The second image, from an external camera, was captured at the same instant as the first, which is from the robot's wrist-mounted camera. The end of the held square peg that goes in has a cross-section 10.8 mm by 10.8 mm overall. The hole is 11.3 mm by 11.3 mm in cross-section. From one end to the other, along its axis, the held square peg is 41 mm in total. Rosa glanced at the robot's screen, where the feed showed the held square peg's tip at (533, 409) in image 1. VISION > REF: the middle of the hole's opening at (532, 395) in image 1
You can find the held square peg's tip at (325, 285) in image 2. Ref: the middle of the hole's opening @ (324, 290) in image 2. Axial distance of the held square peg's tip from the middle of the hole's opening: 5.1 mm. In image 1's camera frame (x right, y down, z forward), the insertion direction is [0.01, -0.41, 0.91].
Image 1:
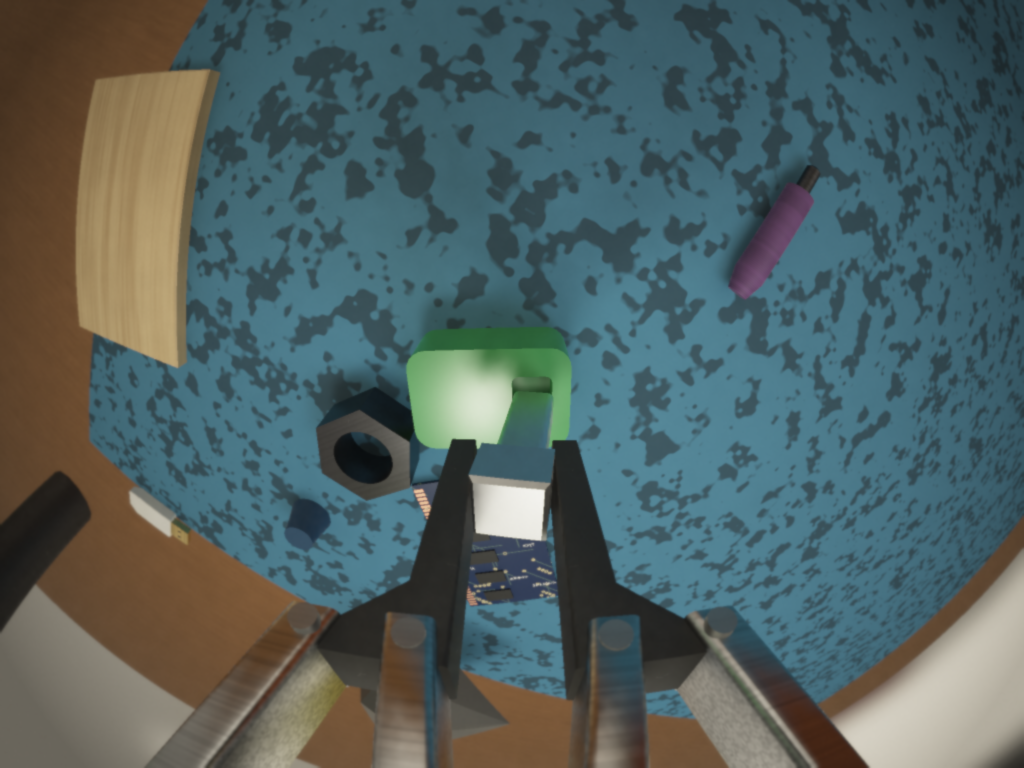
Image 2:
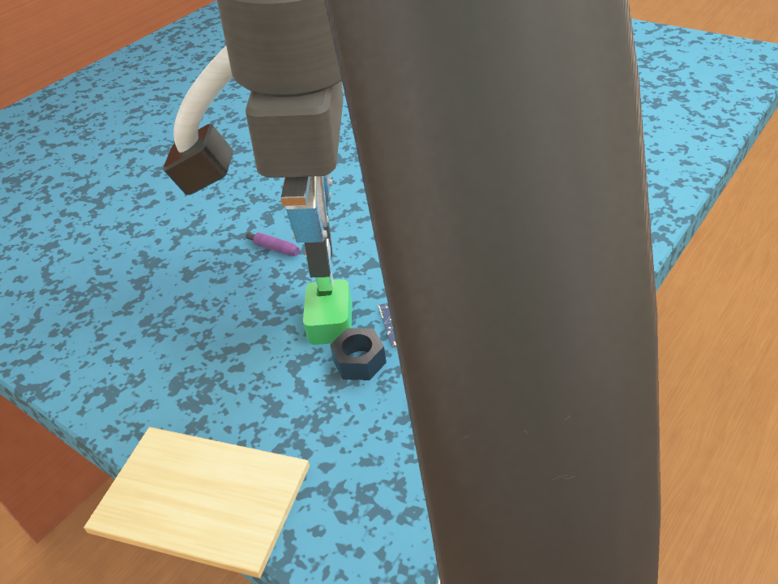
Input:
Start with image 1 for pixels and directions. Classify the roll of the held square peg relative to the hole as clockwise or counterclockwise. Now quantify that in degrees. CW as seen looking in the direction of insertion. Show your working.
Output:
Across its tip, its midline runs from (513, 408) to (553, 411)
Matched to the hole, that would run from (513, 408) to (553, 410)
So it's rolled about 2° clockwise
Answer: 2° clockwise
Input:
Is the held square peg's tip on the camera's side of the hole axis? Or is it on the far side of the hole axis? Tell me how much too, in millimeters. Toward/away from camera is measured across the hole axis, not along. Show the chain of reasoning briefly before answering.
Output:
Image 1: tip at (533, 409), hole at (532, 395)
Image 2: tip at (325, 285), hole at (324, 290)
Let g be the gap along the axis, d the offset away from image 1's camera, and s the offset to the right in image 1
s ≈ 0.0 mm
In image 1 it looks 4.0 mm out along the axis: 0.45 g + 0.89 d = 4.0
In image 2 it looks 3.7 mm out along the axis: 0.75 g - 0.08 d + 0.66 s = 3.7
Solving: g = 5.1 mm, d = 1.9 mm
Answer: 1.9 mm to the far side
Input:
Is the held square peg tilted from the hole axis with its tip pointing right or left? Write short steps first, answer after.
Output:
Tip at (533, 409)
30 mm back along its center line: (516, 477)
If it were straight, that would be at (537, 477)
The difference has a component of 20.8 px left
At about 4.76 px/mm, that's 20.8 / 4.76 = 4.4 mm
Its rear end leans asin(4.4 / 30) = 8° that way, so its tip points right
Answer: right
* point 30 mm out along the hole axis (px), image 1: (536, 456)
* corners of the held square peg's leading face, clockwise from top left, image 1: (513, 390), (554, 393), (552, 428), (513, 425)
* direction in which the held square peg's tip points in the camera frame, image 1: [0.15, -0.41, 0.90]
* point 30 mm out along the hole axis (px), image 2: (317, 259)
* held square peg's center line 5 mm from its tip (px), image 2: (324, 280)
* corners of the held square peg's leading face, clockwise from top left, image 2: (318, 279), (333, 279), (333, 290), (318, 291)
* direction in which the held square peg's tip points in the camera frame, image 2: [0.08, 0.62, 0.78]
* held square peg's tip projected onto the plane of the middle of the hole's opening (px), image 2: (327, 290)
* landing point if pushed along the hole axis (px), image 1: (532, 401)
